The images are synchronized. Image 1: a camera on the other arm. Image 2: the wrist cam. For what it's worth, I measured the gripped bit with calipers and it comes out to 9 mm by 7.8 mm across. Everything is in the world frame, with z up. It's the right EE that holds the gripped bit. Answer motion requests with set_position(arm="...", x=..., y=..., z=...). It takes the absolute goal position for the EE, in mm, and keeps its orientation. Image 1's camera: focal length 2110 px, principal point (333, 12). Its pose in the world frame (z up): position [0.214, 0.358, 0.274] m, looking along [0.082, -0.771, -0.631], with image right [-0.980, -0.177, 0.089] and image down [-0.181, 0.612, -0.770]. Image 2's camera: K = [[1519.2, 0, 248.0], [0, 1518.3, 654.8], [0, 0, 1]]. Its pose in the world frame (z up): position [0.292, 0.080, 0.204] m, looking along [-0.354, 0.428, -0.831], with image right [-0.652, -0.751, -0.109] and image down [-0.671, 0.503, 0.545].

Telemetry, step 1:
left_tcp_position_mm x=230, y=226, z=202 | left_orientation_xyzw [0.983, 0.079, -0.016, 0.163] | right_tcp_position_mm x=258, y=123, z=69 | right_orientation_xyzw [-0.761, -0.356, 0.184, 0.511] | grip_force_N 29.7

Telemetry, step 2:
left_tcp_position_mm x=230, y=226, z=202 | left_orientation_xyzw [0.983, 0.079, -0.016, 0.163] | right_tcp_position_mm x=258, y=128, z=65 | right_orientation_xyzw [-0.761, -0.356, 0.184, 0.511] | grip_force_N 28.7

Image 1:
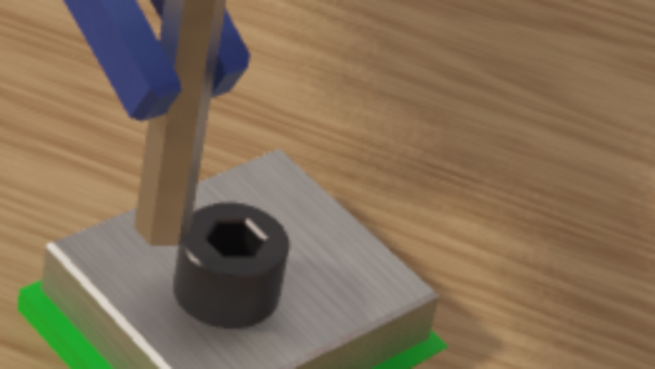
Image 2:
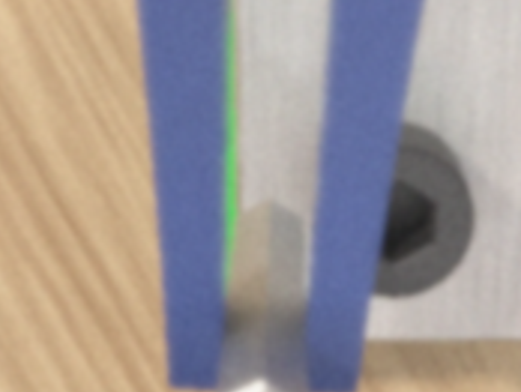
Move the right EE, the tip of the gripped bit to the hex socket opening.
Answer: set_position(arm="right", x=248, y=118, z=56)

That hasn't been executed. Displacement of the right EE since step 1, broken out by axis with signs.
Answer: x=0, y=5, z=-4
